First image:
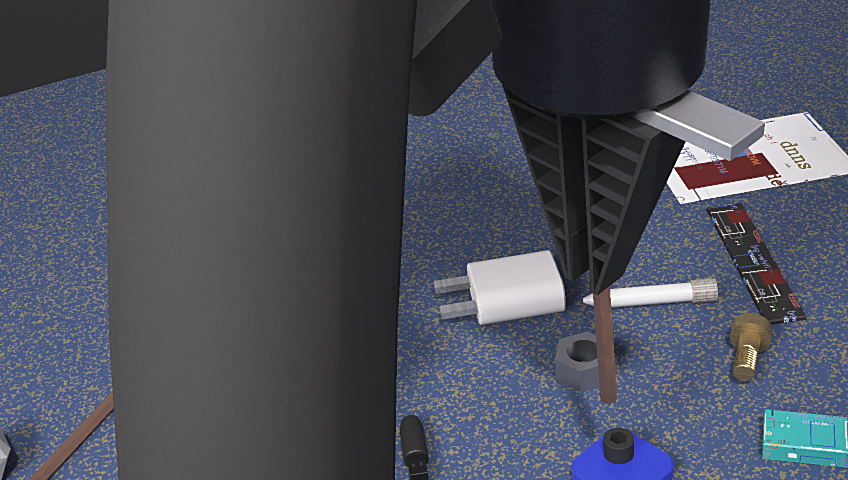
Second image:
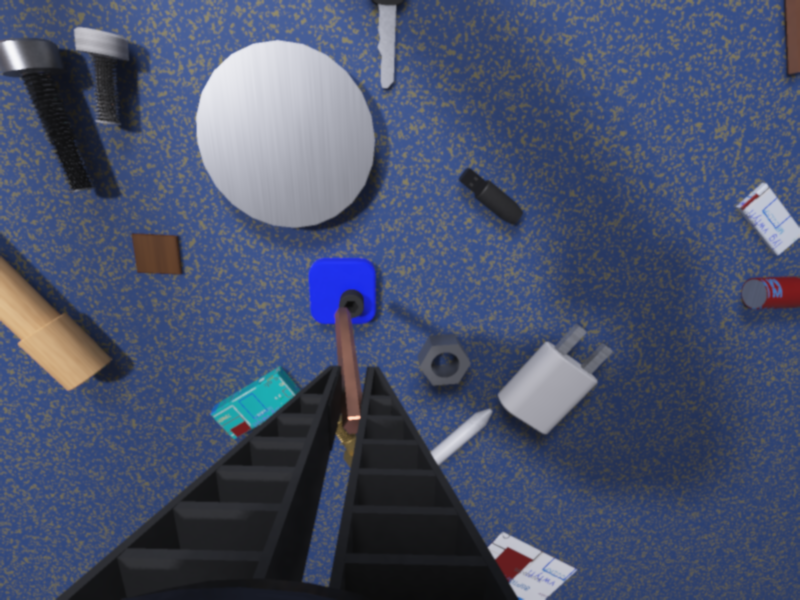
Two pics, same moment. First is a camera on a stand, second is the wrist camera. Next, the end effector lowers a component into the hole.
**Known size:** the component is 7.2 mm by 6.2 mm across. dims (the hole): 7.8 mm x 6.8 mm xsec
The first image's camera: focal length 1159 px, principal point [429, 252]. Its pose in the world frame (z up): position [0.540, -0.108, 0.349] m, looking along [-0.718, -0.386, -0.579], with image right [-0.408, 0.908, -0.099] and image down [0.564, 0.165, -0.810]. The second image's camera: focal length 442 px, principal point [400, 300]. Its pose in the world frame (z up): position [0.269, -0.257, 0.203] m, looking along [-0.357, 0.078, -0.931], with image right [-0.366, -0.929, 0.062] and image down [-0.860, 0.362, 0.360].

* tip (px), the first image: [608, 400]
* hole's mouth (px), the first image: [618, 437]
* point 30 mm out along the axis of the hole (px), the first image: [618, 386]
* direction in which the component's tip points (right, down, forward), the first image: [0.13, 0.87, 0.48]
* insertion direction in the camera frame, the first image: [0.10, 0.81, 0.58]
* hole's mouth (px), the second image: [351, 307]
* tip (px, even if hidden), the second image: [342, 313]
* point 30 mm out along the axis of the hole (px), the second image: [348, 331]
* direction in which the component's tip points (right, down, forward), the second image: [-0.16, -0.41, 0.90]
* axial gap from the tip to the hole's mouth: 30 mm
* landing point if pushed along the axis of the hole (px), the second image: [345, 290]
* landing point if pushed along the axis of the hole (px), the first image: [609, 452]

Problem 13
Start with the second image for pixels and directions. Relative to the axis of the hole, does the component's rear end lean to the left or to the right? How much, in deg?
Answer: 6° right

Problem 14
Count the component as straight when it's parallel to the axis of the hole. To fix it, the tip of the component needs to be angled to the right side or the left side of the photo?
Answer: It needs to be angled to the right side.

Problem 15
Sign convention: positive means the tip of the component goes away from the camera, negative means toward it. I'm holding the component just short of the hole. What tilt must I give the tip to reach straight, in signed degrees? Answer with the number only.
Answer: 2

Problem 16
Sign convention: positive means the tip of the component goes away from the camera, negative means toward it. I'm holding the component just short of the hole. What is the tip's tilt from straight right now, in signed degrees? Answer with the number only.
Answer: -2

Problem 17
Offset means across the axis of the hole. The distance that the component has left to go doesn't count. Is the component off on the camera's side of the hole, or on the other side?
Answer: the camera's side

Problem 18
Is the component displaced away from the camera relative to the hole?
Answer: No

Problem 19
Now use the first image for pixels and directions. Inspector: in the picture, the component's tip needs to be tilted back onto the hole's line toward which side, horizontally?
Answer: Left

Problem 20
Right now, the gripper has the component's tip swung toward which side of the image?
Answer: Right

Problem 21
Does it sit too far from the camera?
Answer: No.
